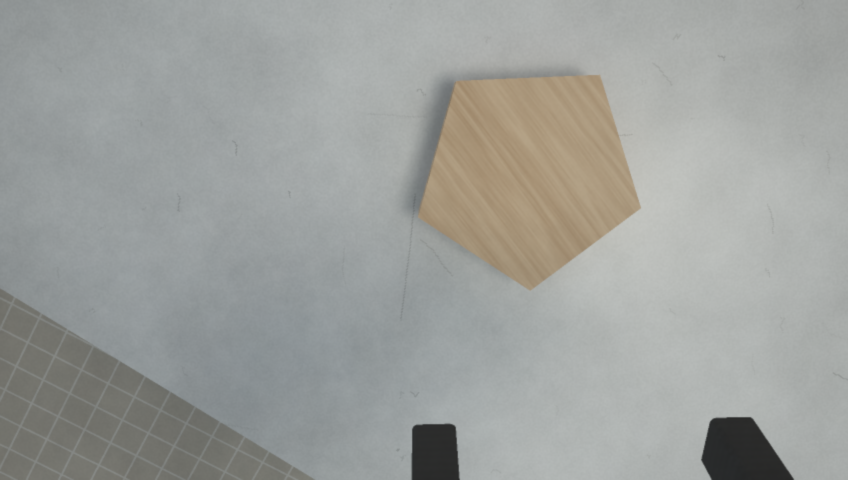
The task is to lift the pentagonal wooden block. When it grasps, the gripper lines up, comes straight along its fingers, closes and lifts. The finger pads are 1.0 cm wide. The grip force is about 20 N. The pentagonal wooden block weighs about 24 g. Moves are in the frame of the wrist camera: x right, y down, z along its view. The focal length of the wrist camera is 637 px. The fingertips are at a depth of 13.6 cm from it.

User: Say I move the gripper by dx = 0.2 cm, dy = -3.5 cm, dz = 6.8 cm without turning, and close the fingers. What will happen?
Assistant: It slips out as the fingers close.

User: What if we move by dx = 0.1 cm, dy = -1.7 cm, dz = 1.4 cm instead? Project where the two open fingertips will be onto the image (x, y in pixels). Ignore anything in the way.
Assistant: [458, 355] and [683, 350]

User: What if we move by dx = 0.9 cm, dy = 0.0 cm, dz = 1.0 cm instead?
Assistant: [491, 431] and [722, 425]

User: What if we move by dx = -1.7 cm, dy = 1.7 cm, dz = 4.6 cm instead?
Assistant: [387, 452] and [573, 448]
